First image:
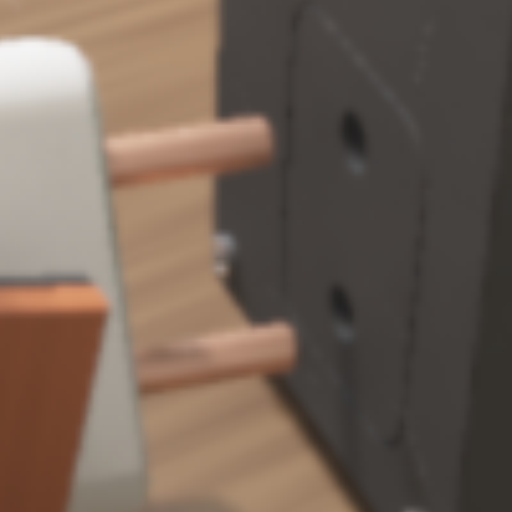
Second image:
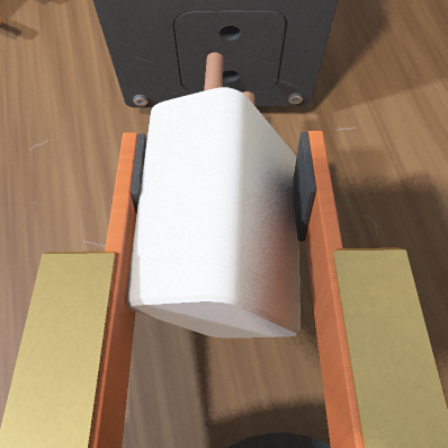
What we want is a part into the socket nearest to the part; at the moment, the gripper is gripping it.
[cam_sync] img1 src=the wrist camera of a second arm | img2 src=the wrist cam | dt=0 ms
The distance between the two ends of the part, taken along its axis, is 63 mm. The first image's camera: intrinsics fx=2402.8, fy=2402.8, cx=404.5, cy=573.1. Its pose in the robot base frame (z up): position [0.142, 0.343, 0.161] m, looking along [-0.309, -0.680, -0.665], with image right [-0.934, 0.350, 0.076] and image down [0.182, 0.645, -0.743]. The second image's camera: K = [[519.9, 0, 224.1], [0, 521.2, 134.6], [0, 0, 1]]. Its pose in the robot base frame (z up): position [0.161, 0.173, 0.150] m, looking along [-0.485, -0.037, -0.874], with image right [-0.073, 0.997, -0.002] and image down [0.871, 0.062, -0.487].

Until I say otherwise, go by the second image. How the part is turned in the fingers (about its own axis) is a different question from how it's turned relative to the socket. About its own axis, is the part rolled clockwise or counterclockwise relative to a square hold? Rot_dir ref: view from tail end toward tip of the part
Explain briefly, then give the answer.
Across its tip, its midline runs from (225, 78) to (239, 74)
Square in the fingers, that would run from (224, 76) to (239, 77)
So it's rolled about 27° counterclockwise
So: Counterclockwise
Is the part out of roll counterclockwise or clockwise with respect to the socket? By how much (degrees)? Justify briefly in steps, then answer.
Across its tip, its midline runs from (225, 78) to (239, 74)
Matched to the socket, that would run from (224, 76) to (239, 77)
So it's rolled about 27° counterclockwise
So: 27° counterclockwise
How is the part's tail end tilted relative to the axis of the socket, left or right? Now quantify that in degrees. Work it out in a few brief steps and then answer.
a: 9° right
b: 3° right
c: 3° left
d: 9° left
Tip at (232, 76)
50 mm back along its center line: (222, 261)
If it were straight, that would be at (236, 261)
The difference has a component of 13.6 px left
At about 4.5 px/mm, that's 13.6 / 4.5 = 3.0 mm
Its tail end leans asin(3.0 / 50) = 3° that way, so its tip points right
So: c
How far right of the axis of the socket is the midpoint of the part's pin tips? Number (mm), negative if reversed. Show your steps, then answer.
Tip at (232, 76), socket at (229, 56)
Gap along the axis ≈ 7.0 mm
Pushed straight in, it lands at (231, 55)
Its miss has a component of 1.8 px right
Scale that way ≈ 3.63 px/mm
Offset = 1.8 / 3.63 = 0.5 mm
So: +0.5
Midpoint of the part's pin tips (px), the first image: (280, 245)
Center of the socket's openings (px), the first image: (347, 228)
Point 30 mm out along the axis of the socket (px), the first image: (39, 290)
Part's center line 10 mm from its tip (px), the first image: (176, 261)
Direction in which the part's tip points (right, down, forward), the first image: [0.93, -0.20, 0.33]
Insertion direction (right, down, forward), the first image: [0.90, -0.23, 0.36]
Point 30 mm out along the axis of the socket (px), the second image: (231, 153)
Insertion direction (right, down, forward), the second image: [-0.01, -0.87, 0.49]
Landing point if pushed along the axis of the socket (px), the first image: (349, 231)
